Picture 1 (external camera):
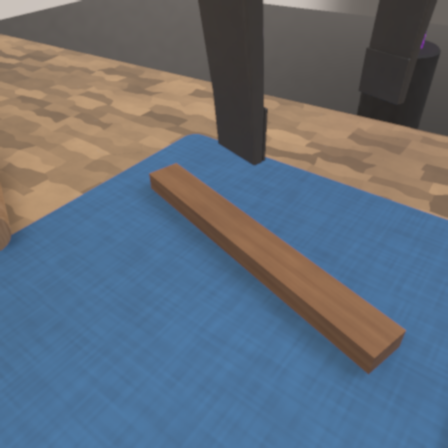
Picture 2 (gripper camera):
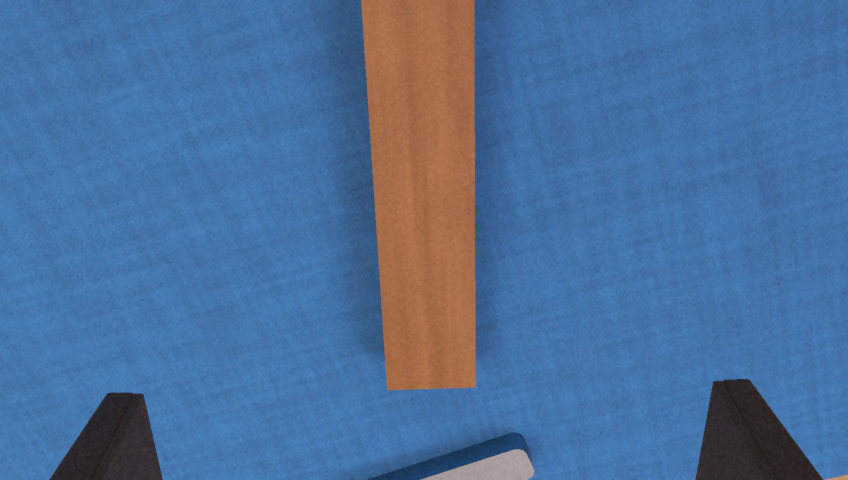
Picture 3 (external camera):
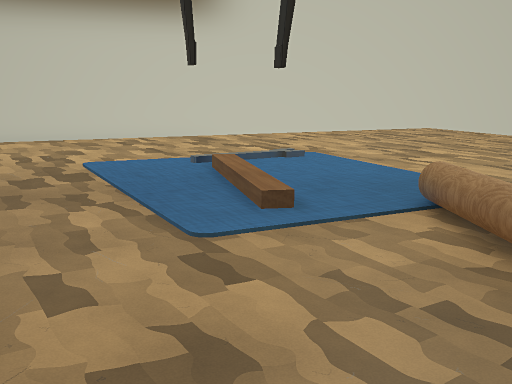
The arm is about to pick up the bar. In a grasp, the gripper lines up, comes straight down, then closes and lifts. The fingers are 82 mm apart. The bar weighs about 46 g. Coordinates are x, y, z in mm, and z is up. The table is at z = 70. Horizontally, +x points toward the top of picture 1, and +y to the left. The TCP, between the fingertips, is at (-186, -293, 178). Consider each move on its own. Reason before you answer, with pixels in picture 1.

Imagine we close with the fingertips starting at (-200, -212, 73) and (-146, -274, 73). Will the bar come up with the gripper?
Open fingertips: (158, 305) and (260, 241)
Their height above the table: 3 mm
Way in: a finger hits the bar at (250, 221).
Answer: No.

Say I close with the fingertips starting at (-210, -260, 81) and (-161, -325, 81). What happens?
Open fingertips: (243, 310) and (344, 247)
Their height above the table: 11 mm
Way in: clear.
The fingers overlap it by 3 mm from their tips.
Width at the pads: 25 mm
Once gripped, the pads press on it head-on.
Weight: about 46 g
Center of mass: (248, 242), 44 mm horizontally from the middle of where it's gripped
The pads can hold that.
Answer: It's held firmly, and lifts cleanly.

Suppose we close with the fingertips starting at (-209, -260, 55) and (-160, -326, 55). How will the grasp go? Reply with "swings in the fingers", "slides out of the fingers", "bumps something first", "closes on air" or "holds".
Open fingertips: (243, 337) and (338, 274)
Their height above the table: -15 mm
Way in: a finger hits the table at (356, 268).
Answer: bumps something first
